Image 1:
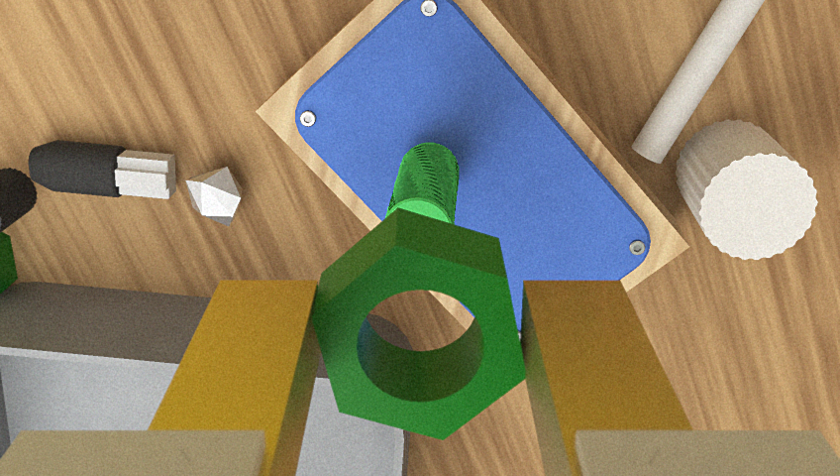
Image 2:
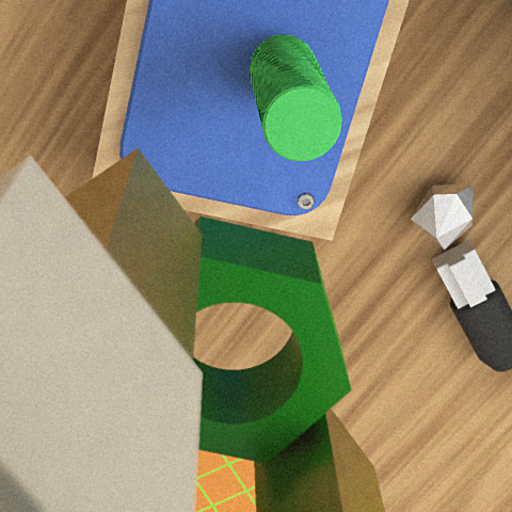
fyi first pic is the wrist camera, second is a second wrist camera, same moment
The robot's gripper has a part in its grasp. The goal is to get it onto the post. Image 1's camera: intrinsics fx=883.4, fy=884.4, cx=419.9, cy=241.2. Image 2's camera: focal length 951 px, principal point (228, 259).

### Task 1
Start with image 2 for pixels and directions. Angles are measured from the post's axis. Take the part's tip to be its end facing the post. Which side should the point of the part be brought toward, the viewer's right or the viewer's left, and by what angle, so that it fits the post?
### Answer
The viewer's left, 2°
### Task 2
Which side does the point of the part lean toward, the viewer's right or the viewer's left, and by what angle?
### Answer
The viewer's right, 2°
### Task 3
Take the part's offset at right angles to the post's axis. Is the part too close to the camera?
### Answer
No.
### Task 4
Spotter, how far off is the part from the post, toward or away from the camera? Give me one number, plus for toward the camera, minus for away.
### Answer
-1 mm
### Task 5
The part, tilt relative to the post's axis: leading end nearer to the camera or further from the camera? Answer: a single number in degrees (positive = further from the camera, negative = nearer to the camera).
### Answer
4
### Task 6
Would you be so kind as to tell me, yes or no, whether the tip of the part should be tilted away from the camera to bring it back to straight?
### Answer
No
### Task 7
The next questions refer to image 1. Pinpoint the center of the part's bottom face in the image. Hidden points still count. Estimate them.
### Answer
(420, 300)
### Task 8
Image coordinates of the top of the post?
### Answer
(417, 231)
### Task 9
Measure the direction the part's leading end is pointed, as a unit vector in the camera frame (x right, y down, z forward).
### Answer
[0.00, -0.39, 0.92]
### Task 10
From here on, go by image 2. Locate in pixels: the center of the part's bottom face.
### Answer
(233, 315)
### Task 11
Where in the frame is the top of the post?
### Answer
(302, 124)
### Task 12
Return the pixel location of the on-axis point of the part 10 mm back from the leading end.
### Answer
(233, 350)
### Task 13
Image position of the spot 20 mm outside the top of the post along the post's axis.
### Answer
(315, 160)
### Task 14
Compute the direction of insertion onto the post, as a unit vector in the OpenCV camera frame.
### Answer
[-0.04, -0.44, 0.90]
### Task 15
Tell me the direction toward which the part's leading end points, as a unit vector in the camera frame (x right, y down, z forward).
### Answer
[0.00, -0.39, 0.92]
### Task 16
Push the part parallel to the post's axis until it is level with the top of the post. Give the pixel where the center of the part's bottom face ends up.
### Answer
(217, 148)
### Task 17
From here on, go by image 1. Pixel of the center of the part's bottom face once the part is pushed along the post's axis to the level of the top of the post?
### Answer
(442, 161)
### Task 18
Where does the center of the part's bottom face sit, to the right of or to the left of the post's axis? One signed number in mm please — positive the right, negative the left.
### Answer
3
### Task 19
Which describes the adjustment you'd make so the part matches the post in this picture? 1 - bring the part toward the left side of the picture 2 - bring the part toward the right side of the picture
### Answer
1
